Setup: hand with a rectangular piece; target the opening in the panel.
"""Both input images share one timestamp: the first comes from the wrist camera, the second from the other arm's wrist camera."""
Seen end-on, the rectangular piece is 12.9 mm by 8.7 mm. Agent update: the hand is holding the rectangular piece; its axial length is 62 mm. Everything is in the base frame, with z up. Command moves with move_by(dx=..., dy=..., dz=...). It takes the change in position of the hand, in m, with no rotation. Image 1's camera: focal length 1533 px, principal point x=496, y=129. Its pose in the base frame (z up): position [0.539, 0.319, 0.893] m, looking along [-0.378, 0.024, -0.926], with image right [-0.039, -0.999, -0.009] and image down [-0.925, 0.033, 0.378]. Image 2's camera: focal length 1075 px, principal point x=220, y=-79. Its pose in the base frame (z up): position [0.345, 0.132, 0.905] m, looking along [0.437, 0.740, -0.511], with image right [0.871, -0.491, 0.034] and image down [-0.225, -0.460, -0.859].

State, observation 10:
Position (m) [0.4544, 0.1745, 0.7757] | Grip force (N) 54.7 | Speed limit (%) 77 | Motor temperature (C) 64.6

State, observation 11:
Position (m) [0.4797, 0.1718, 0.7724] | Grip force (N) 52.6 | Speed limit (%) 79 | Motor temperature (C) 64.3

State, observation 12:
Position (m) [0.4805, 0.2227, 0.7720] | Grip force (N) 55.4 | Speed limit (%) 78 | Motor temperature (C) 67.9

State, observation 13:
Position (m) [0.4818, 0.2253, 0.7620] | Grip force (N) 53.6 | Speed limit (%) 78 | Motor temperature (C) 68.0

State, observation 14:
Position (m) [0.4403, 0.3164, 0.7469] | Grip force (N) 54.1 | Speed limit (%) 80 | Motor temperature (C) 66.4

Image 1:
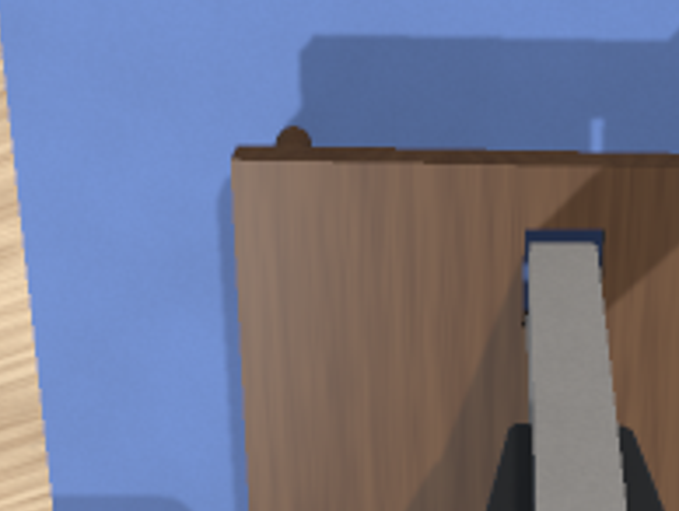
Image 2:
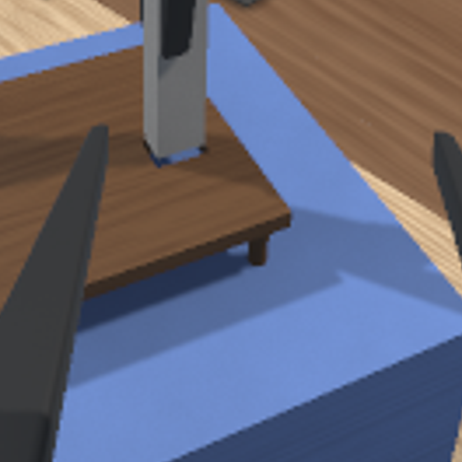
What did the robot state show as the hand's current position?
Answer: [0.4403, 0.3164, 0.7469]
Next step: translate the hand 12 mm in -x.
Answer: move_by(dx=-0.0120, dy=0.0000, dz=0.0000)
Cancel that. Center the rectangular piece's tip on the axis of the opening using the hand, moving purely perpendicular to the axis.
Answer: move_by(dx=0.0002, dy=-0.0003, dz=0.0000)
